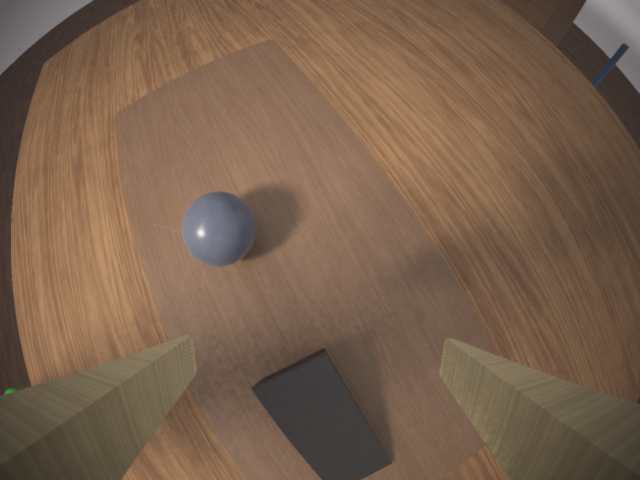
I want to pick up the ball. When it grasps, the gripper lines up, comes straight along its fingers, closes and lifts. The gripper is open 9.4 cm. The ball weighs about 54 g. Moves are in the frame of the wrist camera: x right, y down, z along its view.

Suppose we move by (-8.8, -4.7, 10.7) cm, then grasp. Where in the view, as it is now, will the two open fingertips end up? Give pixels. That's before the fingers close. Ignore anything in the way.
(151, 235) and (262, 235)

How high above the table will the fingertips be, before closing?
2.7 cm

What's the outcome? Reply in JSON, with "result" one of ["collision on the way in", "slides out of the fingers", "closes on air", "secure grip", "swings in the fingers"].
{"result": "secure grip"}
